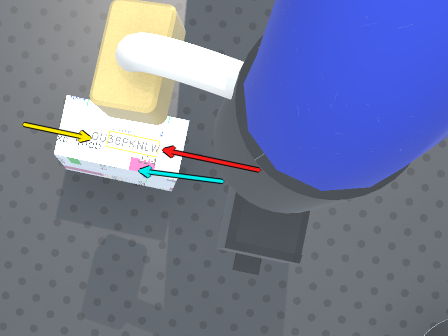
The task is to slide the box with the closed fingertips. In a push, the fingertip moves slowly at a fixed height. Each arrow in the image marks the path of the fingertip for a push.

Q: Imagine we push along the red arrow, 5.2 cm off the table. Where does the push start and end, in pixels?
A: From [258, 169] to [164, 150]

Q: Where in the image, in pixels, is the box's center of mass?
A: [123, 146]

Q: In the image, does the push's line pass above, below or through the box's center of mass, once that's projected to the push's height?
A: Through it

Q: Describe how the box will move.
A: It slides along with almost no turn.
